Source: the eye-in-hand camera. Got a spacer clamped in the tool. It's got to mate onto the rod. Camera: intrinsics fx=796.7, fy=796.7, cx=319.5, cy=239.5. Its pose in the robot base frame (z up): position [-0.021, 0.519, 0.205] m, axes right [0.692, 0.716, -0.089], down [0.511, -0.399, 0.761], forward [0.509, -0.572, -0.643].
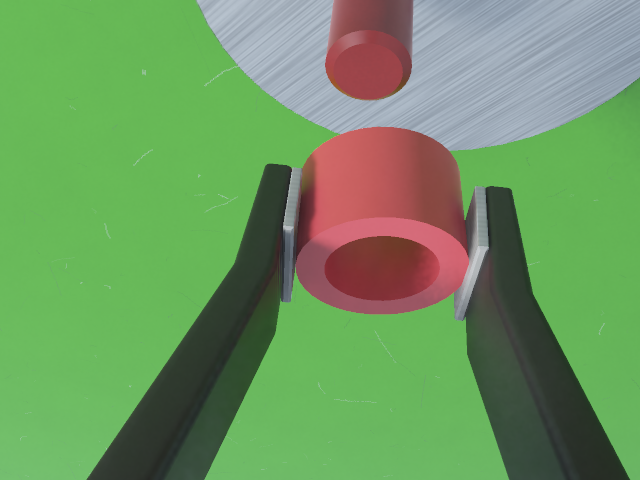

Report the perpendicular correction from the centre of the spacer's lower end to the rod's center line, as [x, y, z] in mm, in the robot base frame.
[0.4, -5.9, 0.0]
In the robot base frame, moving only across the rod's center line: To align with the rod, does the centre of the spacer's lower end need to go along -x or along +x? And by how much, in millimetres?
0 mm
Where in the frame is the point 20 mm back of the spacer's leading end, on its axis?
[381, 269]
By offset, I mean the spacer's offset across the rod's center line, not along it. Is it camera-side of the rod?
Yes.
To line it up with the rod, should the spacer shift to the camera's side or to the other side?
the other side
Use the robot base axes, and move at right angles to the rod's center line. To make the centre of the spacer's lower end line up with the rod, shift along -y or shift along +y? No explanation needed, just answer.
-y
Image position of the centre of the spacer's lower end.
[379, 181]
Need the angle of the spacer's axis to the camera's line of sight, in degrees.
50 deg
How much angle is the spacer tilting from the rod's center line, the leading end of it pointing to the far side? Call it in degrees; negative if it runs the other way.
-4
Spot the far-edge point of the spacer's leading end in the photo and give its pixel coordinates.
[375, 229]
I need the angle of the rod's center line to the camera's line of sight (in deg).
38 deg
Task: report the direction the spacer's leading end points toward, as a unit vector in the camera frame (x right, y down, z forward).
[0.03, -0.81, 0.59]
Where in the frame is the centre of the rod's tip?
[367, 72]
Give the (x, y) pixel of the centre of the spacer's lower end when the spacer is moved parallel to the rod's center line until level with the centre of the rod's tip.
[386, 57]
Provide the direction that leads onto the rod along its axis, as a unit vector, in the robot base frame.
[0.00, 0.00, -1.00]
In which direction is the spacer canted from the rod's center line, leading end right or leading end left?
left
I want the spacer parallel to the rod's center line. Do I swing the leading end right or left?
right
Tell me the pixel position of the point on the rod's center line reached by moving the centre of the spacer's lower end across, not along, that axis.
[357, 196]
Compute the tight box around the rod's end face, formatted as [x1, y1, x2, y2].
[333, 43, 402, 99]
